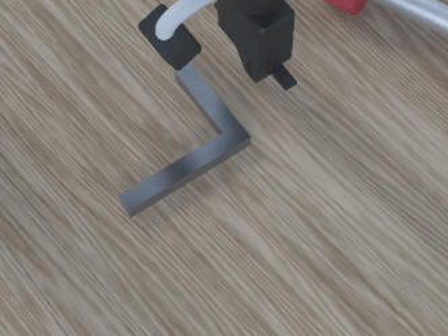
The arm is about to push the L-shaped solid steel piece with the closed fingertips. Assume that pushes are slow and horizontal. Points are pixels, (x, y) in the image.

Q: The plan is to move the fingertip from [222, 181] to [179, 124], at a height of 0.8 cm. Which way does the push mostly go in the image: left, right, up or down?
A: up

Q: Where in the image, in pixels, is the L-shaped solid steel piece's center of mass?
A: [193, 143]

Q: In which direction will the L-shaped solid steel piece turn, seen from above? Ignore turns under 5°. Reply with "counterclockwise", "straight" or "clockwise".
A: straight
